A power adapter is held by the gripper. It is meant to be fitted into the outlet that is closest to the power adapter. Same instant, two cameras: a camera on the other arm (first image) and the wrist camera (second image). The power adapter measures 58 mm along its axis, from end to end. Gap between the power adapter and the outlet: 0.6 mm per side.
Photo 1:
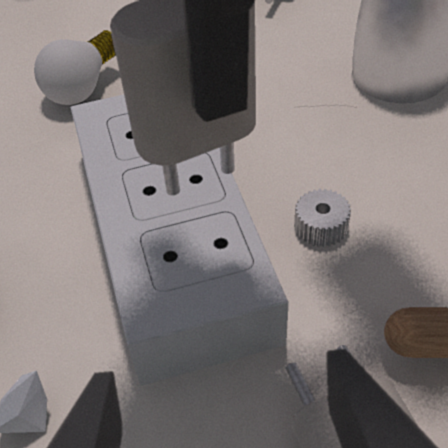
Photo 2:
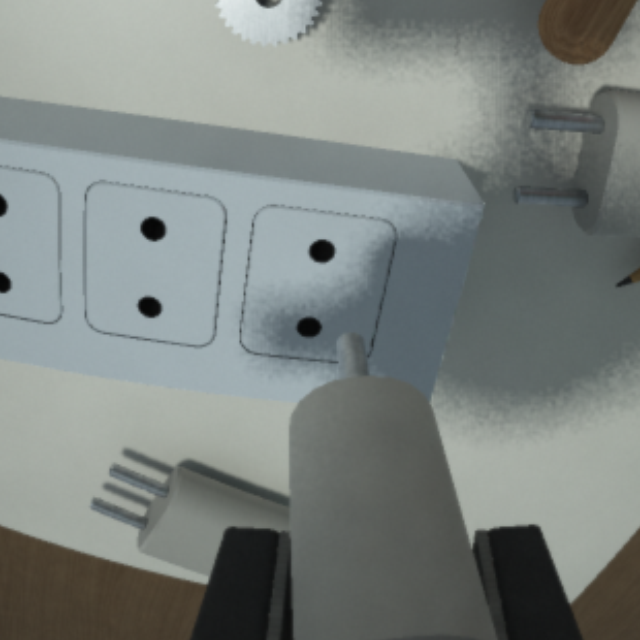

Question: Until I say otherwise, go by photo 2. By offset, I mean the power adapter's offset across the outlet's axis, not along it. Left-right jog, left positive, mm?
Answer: 5 mm
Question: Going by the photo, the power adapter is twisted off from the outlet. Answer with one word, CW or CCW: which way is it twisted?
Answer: CCW
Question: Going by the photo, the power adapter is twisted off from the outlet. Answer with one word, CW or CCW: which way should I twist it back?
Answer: CW
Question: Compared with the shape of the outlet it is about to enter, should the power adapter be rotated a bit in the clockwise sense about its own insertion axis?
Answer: Yes
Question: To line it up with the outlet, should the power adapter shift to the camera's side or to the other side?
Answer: the other side
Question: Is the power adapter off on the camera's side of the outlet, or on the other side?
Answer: the camera's side
